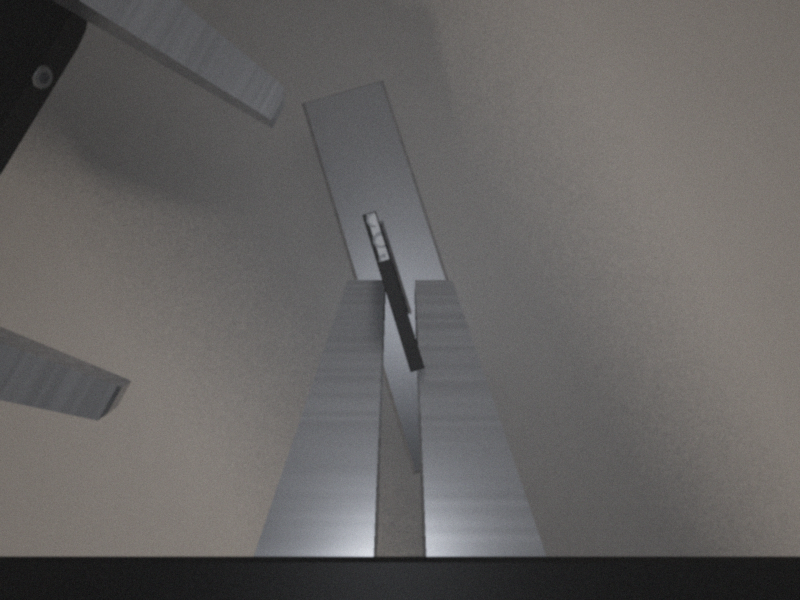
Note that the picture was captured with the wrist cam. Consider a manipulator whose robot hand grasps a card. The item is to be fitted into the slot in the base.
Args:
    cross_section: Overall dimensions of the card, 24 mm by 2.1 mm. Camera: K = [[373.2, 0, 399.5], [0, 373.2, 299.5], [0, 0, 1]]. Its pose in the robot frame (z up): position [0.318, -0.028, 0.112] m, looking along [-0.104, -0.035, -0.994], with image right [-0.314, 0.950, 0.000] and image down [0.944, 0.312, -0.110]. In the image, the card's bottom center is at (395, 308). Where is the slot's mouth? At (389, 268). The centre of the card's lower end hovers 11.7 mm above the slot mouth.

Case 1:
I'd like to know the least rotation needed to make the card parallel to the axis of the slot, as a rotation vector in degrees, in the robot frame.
[0, 0, 0]

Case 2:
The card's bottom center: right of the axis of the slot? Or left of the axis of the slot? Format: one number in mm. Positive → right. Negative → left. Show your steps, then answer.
Bottom at (395, 308), slot at (389, 268)
Gap along the axis ≈ 11.7 mm
Pushed straight in, it lands at (396, 312)
Its miss has a component of 6.7 px right
Scale that way ≈ 3.82 px/mm
Offset = 6.7 / 3.82 = 1.8 mm
Final answer: 1.8

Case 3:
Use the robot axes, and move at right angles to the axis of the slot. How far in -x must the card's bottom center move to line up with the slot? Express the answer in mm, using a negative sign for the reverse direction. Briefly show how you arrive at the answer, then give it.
Move right ≈ -1.7 mm, along [-0.31, 0.95, 0.00]
Move down in the image ≈ -11.7 mm, along [0.95, 0.31, 0.00]
x: -1.7 × -0.31 + -11.7 × 0.95 = -10.6 mm
Final answer: 10.6

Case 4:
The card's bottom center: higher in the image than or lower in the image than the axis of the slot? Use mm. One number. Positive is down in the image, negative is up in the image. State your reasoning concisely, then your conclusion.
Bottom at (395, 308), slot at (389, 268)
Gap along the axis ≈ 11.7 mm
Pushed straight in, it lands at (396, 312)
Its miss has a component of 44.2 px down in the image
Scale that way ≈ 3.78 px/mm
Offset = 44.2 / 3.78 = 11.7 mm
Final answer: 11.7

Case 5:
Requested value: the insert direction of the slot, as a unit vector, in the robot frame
[0.00, 0.00, -1.00]

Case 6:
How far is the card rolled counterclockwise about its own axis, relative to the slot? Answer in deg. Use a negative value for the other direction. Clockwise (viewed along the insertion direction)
0

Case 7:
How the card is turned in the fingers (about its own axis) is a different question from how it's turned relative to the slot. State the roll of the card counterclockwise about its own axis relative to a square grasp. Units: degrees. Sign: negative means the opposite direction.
17

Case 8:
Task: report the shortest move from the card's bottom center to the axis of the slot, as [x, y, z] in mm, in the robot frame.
[-10.6, -5.3, 0.0]
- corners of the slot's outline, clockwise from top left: (371, 226), (381, 223), (408, 311), (398, 314)
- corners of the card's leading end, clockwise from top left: (376, 260), (384, 258), (415, 357), (406, 360)
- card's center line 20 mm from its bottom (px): (394, 298)
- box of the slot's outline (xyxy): [371, 223, 408, 314]
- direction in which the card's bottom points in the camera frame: [0.00, 0.11, 0.99]
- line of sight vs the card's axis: 5°
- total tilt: 0°
